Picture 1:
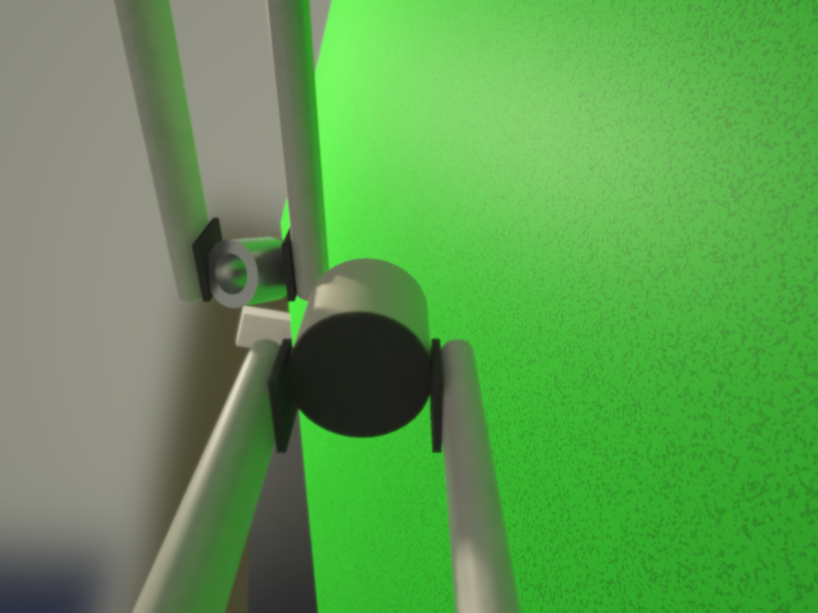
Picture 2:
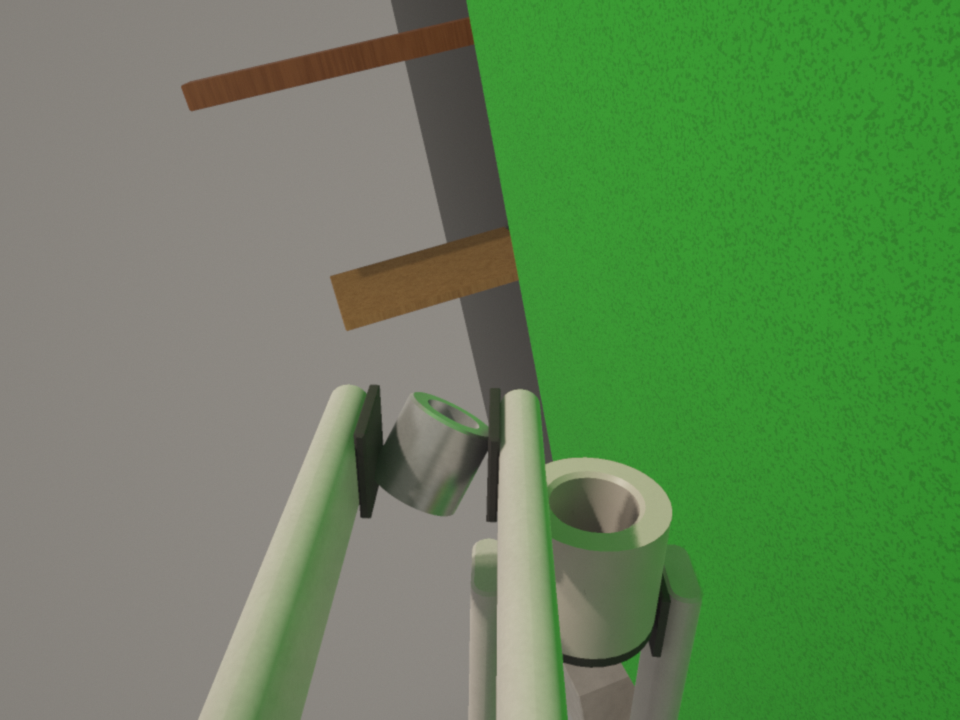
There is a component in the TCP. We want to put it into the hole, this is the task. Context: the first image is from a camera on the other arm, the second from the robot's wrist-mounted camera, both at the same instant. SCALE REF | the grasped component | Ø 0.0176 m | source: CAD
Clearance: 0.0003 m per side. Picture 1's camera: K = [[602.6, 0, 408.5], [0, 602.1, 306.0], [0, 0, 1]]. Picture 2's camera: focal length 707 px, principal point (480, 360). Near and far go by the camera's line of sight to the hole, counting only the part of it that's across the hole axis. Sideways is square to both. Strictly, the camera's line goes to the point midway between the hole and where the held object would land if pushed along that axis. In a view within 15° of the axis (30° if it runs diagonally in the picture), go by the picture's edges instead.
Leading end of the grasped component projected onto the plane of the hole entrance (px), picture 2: (414, 519)
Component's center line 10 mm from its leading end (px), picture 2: (437, 443)
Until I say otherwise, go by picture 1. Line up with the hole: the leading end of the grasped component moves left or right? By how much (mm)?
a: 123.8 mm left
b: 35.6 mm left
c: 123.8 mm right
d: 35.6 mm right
d
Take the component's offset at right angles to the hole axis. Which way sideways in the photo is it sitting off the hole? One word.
left
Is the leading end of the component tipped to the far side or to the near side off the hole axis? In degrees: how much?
6° to the near side
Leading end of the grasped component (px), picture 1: (230, 274)
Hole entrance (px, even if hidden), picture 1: (368, 313)
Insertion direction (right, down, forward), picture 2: [-0.02, 0.90, 0.44]
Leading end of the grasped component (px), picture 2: (413, 489)
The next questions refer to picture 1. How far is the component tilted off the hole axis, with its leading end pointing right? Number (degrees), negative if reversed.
-31
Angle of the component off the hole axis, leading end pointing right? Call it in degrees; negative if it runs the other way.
-31
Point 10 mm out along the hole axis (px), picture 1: (370, 295)
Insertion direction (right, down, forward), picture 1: [0.00, 0.46, -0.89]
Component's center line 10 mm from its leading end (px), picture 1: (256, 270)
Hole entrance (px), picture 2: (594, 500)
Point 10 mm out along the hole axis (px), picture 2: (599, 458)
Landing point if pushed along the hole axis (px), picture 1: (223, 285)
